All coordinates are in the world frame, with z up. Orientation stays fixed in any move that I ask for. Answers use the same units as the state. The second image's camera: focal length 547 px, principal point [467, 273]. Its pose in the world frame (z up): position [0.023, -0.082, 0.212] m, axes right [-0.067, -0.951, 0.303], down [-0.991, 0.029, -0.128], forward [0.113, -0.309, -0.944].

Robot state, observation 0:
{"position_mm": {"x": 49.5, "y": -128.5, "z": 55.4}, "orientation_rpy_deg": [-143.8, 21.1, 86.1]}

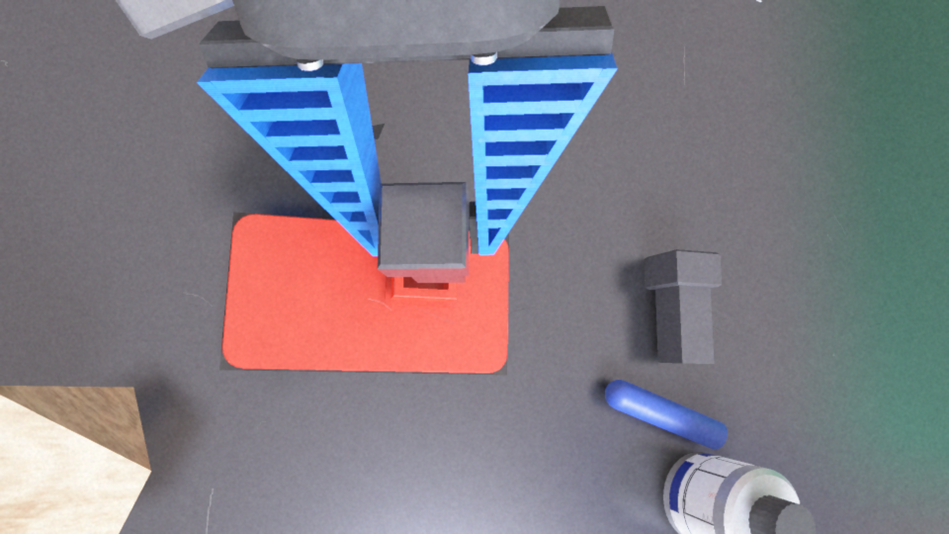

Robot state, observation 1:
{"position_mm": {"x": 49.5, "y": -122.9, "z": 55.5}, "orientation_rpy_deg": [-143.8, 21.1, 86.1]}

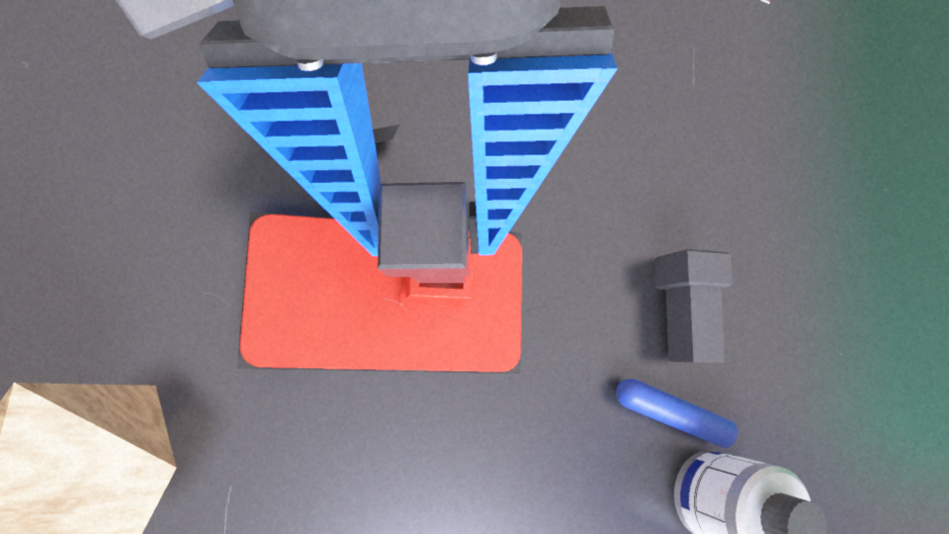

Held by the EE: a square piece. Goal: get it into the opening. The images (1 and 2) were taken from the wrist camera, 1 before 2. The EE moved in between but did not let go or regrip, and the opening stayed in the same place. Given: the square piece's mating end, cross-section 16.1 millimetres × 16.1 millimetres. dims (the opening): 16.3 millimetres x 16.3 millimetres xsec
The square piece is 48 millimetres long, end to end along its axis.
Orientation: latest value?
[-143.8, 21.1, 86.1]
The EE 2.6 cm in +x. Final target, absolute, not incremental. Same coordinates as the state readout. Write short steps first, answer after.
Now at {"x": 49.5, "y": -122.9, "z": 55.5}
Move by {"x": 26.0, "y": 0.0, "z": 0.0}
x: 49.5 + 26.0 = 75.5
y: -122.9 + 0.0 = -122.9
z: 55.5 + 0.0 = 55.5
Answer: {"x": 75.5, "y": -122.9, "z": 55.5}
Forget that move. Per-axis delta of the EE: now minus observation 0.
{"x": 0.0, "y": 5.6, "z": 0.1}
